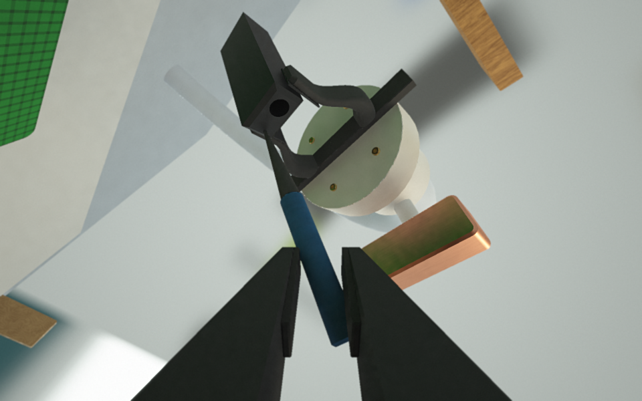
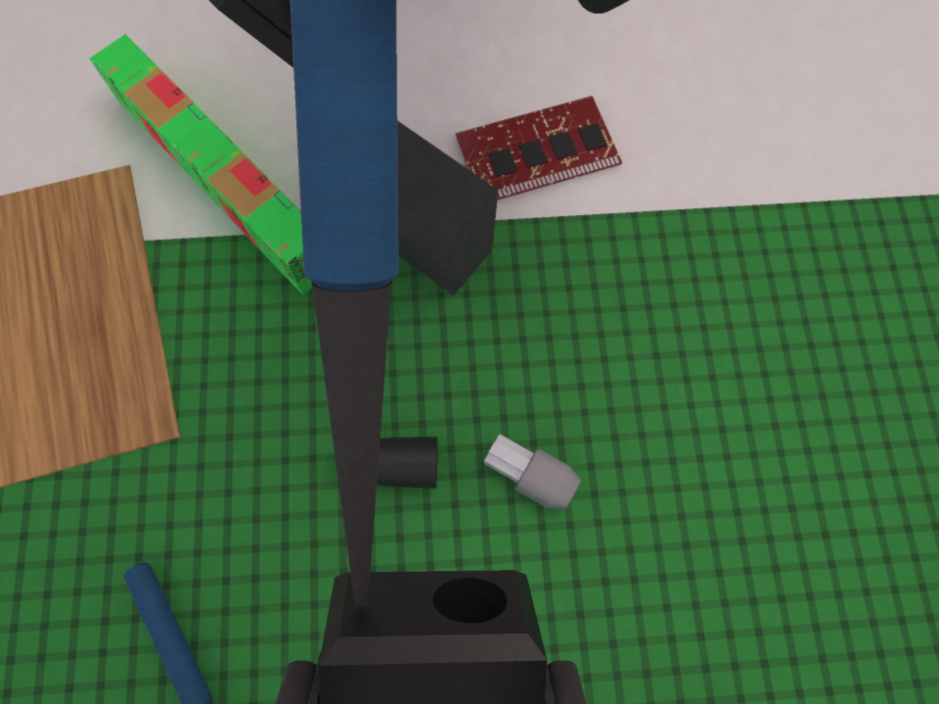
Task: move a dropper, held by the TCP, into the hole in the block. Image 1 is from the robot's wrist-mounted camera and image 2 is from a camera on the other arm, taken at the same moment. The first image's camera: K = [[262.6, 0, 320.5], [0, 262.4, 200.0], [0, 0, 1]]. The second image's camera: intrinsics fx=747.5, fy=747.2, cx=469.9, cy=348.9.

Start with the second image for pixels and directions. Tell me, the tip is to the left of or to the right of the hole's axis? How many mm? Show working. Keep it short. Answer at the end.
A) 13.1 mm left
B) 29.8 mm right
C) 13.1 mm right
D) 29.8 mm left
Tip at [361, 602], hole at [470, 599]
Gap along the axis ≈ 0.6 mm
Pushed straight in, it lands at [361, 606]
Its miss has a component of 108.6 px left
Scale that way ≈ 8.28 px/mm
Offset = 108.6 / 8.28 = 13.1 mm
Answer: A
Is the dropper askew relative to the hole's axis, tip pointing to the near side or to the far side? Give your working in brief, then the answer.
Tip at [361, 602]
50 mm back along its center line: [348, 175]
If it were straight, that would be at [354, 173]
The difference has a component of 2.6 px to the near side
At about 1.12 px/mm, that's 2.6 / 1.12 = 2.3 mm
Its back end leans asin(2.3 / 50) = 3° that way, so its tip points to the far side
Answer: Far side
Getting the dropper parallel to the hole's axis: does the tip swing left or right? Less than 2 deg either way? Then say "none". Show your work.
Tip at [361, 602]
50 mm back along its center line: [348, 175]
If it were straight, that would be at [354, 173]
The difference has a component of 4.0 px left
At about 10.22 px/mm, that's 4.0 / 10.22 = 0.4 mm
Its back end leans asin(0.4 / 50) = 0° that way
Answer: none
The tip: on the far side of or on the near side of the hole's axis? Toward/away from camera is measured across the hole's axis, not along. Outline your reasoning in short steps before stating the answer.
The second image: tip at [361, 602], hole at [470, 599]
The first image: tip at [264, 131], hole at [279, 108]
Let g be the gap along the axis, d the offset away from the second image's camera, and s the offset to the right in the second image
s ≈ -13.1 mm
In the second image it looks -0.8 mm out along the axis: 0.82 g + 0.58 d + 0.05 s = -0.8
In the first image it looks 6.7 mm out along the axis: 0.61 g - 0.67 d - 0.42 s = 6.7
Solving: g = 0.7 mm, d = -1.2 mm
Answer: Near side
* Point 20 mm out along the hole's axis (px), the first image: [292, 138]
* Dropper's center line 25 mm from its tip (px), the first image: [280, 170]
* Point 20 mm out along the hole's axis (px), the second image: [475, 449]
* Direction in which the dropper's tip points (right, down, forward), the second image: [-0.02, 0.94, 0.33]
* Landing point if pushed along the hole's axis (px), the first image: [264, 130]
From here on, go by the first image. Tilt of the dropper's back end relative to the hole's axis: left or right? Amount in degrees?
1 deg right
